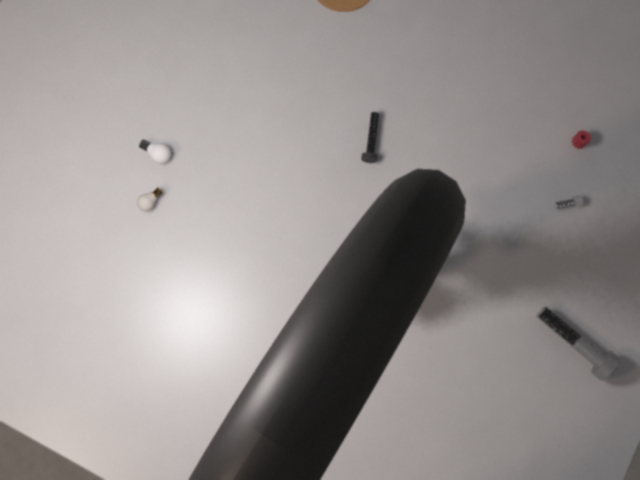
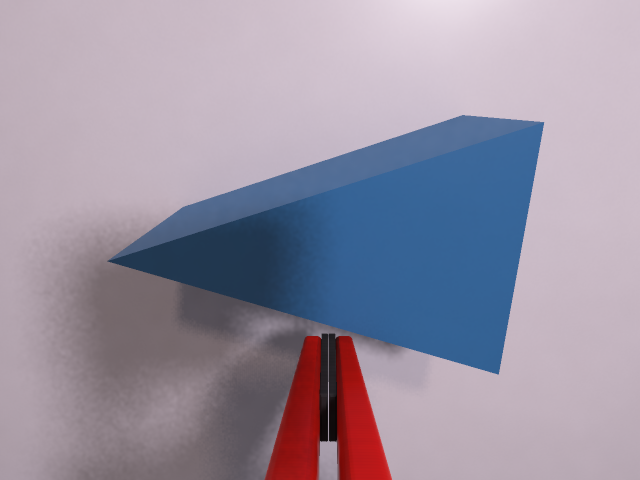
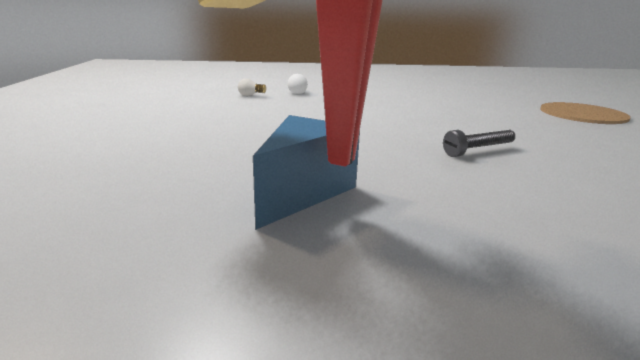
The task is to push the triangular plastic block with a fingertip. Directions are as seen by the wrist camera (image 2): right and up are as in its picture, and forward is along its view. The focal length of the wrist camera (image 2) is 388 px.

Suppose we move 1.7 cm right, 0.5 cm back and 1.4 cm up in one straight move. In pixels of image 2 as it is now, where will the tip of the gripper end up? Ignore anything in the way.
(398, 303)

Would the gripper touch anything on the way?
Yes

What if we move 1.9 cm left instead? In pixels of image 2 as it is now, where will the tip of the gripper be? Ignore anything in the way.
(253, 353)

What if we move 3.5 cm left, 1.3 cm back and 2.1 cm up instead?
(177, 277)

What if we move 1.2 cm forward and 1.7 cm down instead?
(327, 399)

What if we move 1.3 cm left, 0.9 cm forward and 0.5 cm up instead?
(282, 325)
